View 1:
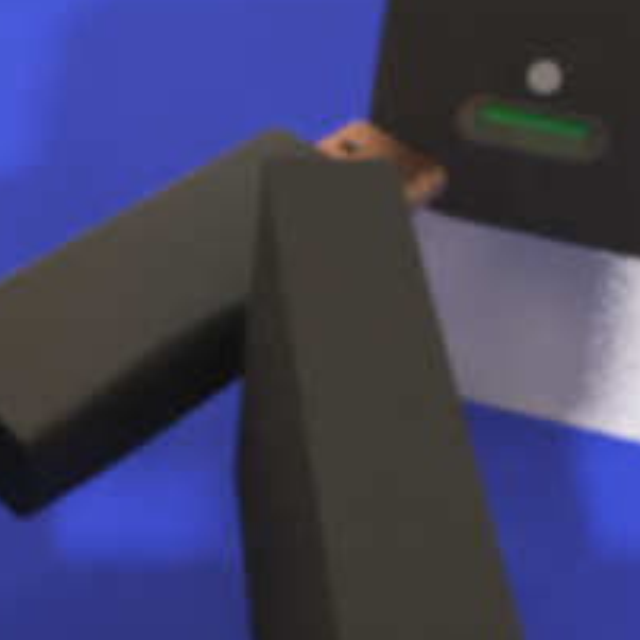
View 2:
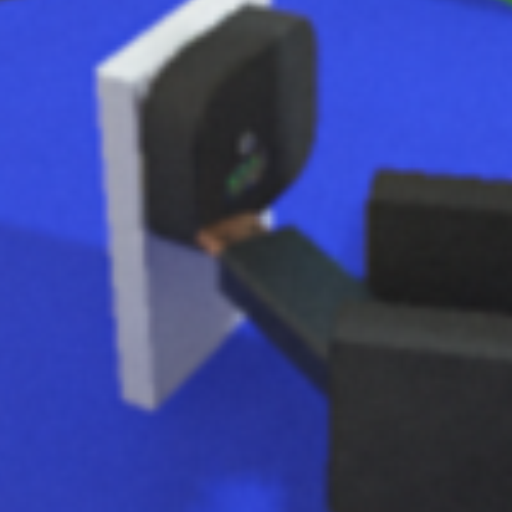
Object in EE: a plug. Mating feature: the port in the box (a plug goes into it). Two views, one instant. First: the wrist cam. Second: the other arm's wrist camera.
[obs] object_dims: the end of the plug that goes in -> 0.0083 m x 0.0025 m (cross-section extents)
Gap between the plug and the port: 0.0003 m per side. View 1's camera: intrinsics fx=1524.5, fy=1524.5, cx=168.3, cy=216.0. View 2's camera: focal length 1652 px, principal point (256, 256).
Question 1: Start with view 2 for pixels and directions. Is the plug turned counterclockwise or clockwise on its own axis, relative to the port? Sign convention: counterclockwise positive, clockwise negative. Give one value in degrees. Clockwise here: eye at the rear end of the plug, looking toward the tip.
0
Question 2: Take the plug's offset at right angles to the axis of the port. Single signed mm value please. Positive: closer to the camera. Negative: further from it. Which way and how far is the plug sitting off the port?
4.7
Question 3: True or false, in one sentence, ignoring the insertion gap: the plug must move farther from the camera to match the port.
True, it must move farther from the camera.
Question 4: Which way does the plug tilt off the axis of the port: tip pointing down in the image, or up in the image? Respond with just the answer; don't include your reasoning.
up
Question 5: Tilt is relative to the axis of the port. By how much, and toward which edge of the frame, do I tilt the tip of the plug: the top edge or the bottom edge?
17° toward the bottom edge
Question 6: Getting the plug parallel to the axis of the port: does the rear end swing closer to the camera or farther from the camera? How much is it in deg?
24 degrees farther
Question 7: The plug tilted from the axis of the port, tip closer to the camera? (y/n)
no
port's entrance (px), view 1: (531, 130)
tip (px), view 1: (399, 155)
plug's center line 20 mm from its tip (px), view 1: (186, 289)
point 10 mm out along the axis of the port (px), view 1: (513, 222)
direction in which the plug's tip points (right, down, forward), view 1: [0.71, -0.42, 0.56]
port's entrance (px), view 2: (246, 174)
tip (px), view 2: (226, 228)
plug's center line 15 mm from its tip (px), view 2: (292, 290)
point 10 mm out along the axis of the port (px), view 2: (316, 195)
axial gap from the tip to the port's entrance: 2.0 mm
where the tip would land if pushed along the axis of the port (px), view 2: (212, 224)
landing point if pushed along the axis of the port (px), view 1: (404, 138)
